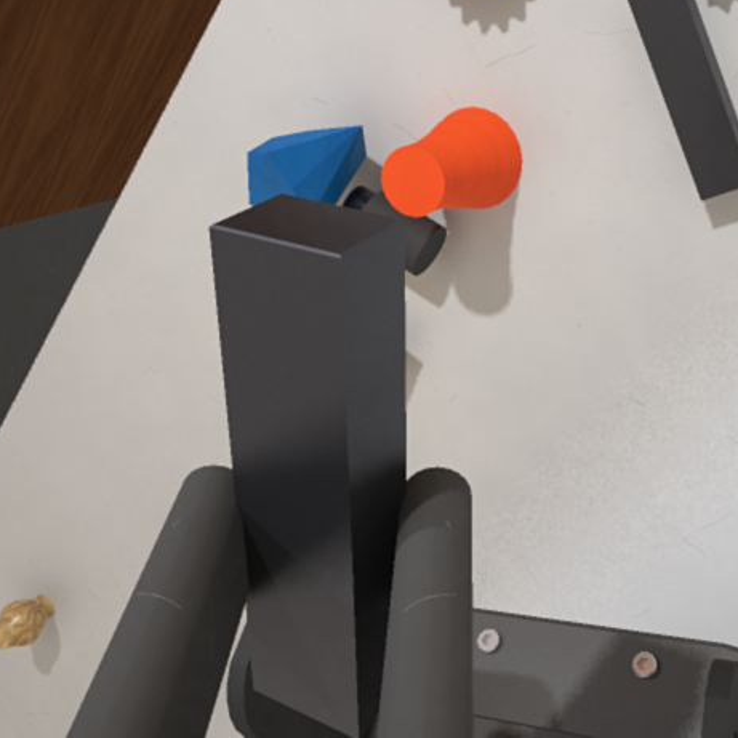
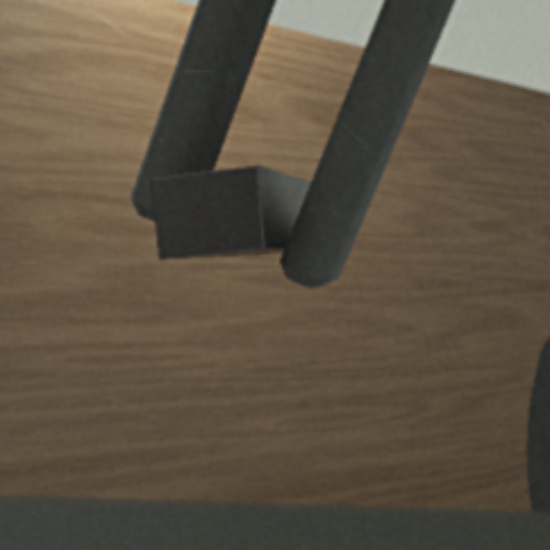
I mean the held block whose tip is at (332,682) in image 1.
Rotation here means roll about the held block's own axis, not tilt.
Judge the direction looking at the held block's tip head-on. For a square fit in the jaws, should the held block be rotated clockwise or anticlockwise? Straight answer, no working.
clockwise

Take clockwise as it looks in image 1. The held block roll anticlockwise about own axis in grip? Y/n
no

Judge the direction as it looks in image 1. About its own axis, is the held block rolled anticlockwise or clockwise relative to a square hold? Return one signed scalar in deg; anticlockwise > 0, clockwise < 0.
-28

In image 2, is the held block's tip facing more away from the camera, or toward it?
toward
